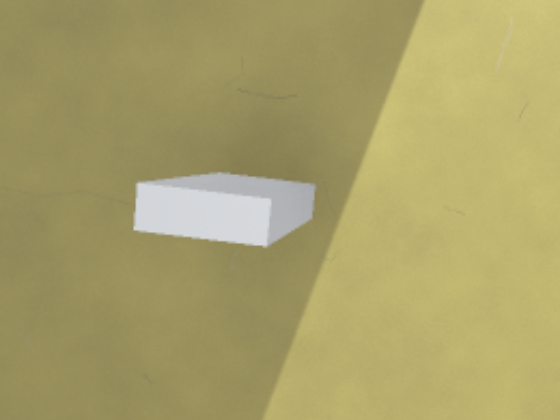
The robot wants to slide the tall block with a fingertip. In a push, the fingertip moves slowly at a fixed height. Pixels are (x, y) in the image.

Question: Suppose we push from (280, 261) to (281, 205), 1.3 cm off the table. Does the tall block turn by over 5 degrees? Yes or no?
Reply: Yes

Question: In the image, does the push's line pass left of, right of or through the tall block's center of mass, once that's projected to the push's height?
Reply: Right of it

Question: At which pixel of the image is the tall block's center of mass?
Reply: (239, 203)
